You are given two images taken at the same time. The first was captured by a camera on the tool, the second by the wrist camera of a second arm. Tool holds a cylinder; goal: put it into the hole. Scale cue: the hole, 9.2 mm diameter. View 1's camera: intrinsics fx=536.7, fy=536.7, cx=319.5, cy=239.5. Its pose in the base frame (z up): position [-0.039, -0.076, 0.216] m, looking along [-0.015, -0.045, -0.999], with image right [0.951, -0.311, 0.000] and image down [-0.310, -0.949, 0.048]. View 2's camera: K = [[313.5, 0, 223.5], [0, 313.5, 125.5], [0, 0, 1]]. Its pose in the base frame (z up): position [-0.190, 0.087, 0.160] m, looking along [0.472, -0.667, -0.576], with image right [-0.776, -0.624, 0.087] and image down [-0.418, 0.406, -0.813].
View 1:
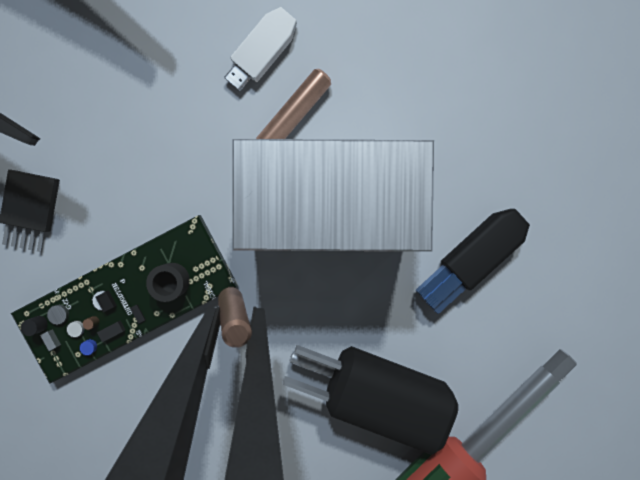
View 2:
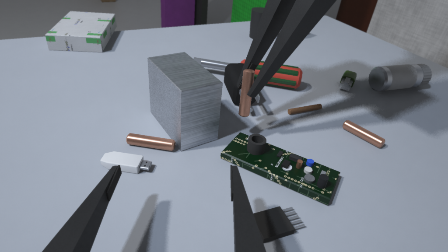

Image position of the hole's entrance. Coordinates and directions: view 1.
(164,283)
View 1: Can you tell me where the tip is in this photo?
(230,298)
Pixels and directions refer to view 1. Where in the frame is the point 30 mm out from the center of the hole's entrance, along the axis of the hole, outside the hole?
(137,295)
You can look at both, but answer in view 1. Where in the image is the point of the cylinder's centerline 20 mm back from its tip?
(233,316)
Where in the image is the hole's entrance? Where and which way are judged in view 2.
(257,139)
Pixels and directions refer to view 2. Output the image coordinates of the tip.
(243,115)
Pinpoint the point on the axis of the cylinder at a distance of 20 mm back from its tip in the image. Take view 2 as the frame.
(246,91)
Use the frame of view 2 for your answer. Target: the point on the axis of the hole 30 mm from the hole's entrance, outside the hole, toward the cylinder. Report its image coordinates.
(263,105)
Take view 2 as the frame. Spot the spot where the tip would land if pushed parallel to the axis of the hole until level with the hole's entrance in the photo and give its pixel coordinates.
(243,120)
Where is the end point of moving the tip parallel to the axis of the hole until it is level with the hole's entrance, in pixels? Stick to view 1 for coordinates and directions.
(232,296)
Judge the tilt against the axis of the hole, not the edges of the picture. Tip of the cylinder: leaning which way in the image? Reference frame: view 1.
Left
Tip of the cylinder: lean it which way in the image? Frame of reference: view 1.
Right
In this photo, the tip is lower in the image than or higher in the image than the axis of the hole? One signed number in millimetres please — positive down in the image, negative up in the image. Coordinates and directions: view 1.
+5
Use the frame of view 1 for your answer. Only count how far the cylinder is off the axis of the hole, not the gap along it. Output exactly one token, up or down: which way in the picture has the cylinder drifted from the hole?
down
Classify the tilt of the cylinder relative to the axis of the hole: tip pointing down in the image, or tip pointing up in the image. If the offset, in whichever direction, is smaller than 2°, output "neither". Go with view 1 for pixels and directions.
up
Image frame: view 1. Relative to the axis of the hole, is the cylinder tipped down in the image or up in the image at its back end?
down
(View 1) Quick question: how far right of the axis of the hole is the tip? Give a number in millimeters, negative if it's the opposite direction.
+25
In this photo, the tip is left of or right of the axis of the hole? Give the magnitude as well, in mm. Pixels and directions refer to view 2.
14 mm left
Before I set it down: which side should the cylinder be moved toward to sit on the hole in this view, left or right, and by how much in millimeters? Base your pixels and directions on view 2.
Right, 14 millimeters
